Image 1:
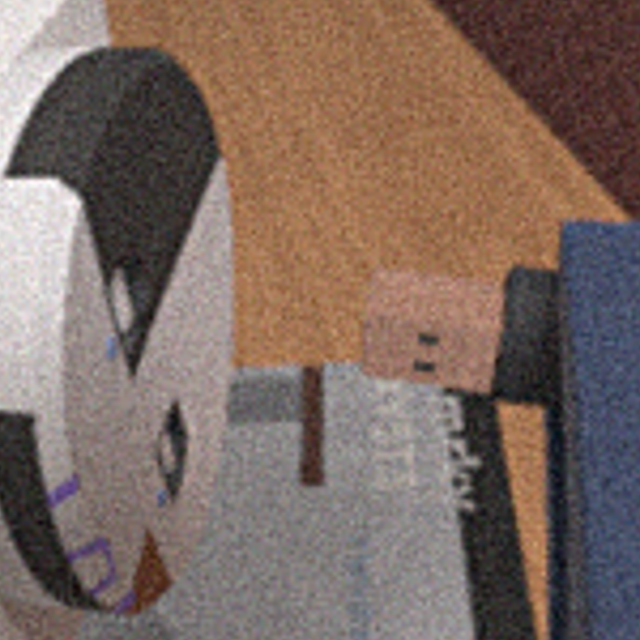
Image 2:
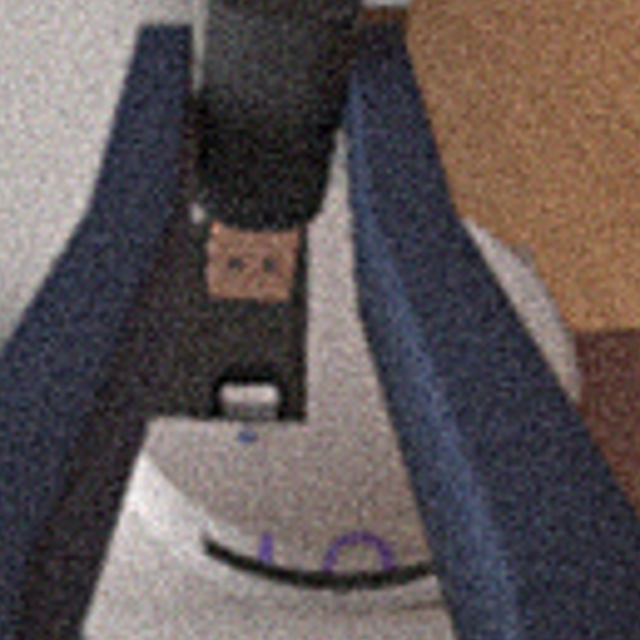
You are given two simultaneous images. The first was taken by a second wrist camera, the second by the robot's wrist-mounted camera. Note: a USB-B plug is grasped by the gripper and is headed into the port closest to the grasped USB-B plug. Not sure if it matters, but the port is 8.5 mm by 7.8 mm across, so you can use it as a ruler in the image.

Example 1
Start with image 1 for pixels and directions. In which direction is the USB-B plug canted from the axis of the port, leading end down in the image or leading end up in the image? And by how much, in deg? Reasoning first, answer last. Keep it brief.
Leading end at (367, 315)
10 mm back along its center line: (477, 330)
If it were straight, that would be at (478, 320)
The difference has a component of 10.3 px down in the image
At about 11.07 px/mm, that's 10.3 / 11.07 = 0.9 mm
Its back end leans asin(0.9 / 10) = 5° that way, so its leading end points up in the image
=> 5 degrees up
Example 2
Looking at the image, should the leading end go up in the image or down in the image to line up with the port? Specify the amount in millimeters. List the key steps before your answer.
Leading end at (367, 315), port at (130, 297)
Gap along the axis ≈ 23.1 mm
Pushed straight in, it lands at (127, 305)
Its miss has a component of 7.7 px down in the image
Scale that way ≈ 10.69 px/mm
Offset = 7.7 / 10.69 = 0.7 mm
=> 0.7 mm up
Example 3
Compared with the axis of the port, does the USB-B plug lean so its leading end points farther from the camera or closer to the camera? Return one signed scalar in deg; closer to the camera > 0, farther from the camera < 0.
3
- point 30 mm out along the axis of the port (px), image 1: (444, 310)
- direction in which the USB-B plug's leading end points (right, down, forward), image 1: [-0.98, -0.13, -0.12]
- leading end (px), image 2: (247, 272)
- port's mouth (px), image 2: (249, 391)
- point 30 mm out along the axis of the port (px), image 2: (247, 219)
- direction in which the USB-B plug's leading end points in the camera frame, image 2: [-0.07, 0.75, 0.66]
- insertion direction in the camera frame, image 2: [0.02, 0.78, 0.63]
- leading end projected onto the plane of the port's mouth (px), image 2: (249, 398)
